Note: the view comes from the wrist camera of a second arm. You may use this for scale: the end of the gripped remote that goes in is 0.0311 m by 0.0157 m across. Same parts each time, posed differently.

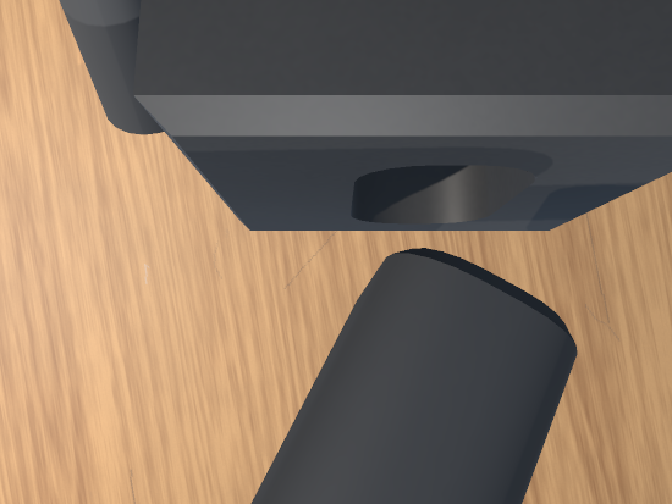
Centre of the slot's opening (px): (431, 200)
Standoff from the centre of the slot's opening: 11.7 mm

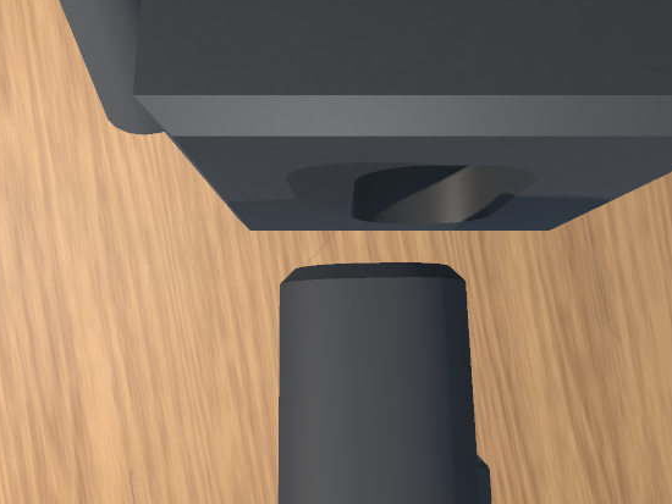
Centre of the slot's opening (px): (431, 200)
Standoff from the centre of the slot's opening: 8.3 mm

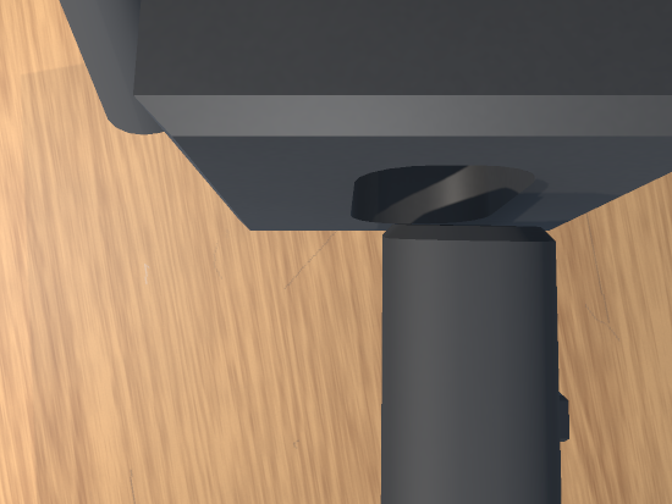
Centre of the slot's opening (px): (431, 200)
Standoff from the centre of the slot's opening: 2.4 mm

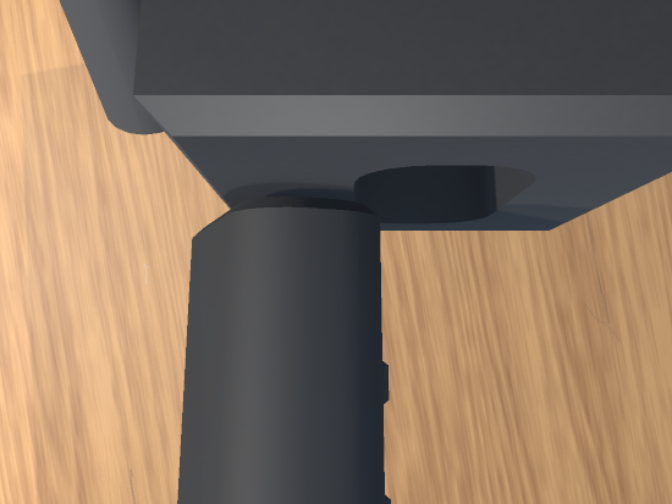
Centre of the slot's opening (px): (431, 200)
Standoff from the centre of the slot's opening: 1.2 mm

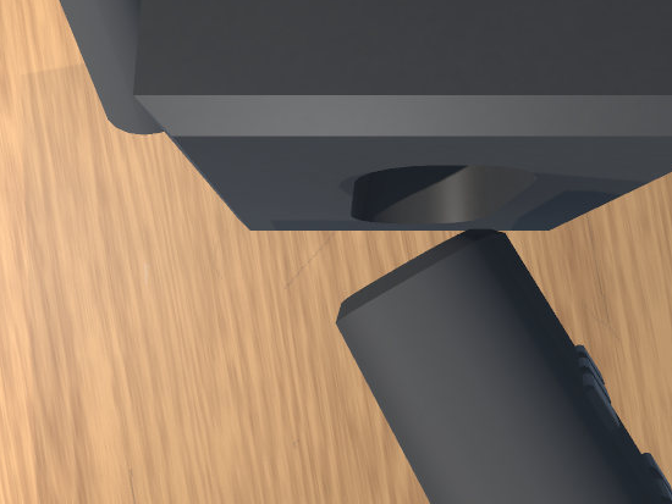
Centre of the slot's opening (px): (431, 200)
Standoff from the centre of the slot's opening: 6.6 mm

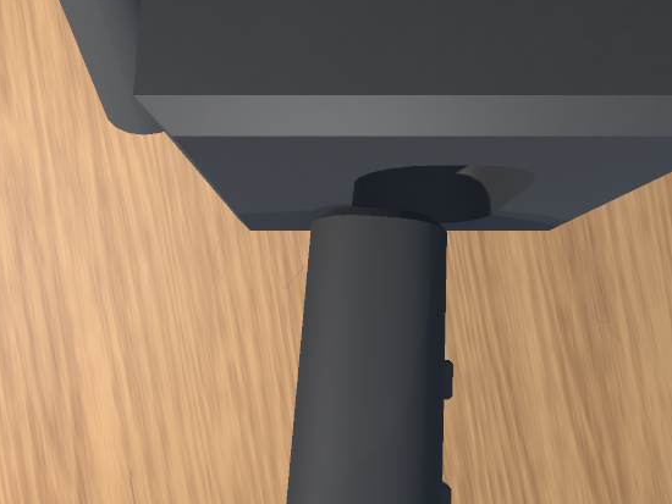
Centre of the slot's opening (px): (431, 200)
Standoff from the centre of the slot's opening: 1.7 mm

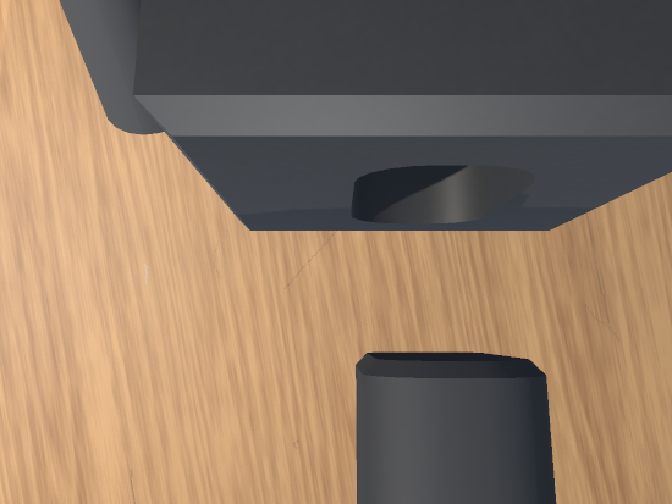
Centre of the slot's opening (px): (431, 200)
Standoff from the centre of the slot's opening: 15.7 mm

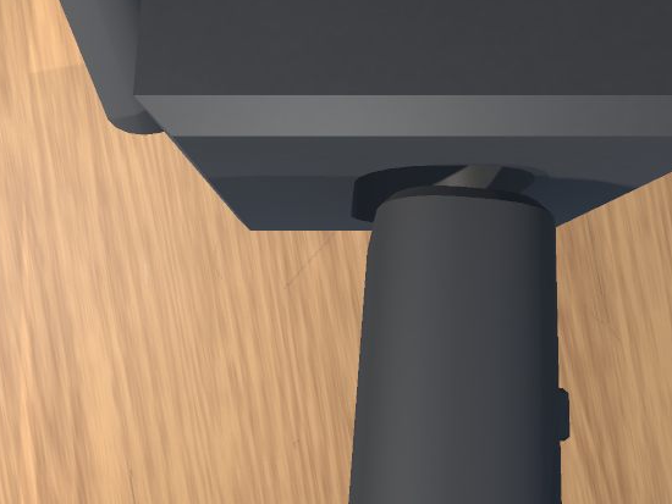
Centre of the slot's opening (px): (431, 200)
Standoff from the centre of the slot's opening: 3.1 mm
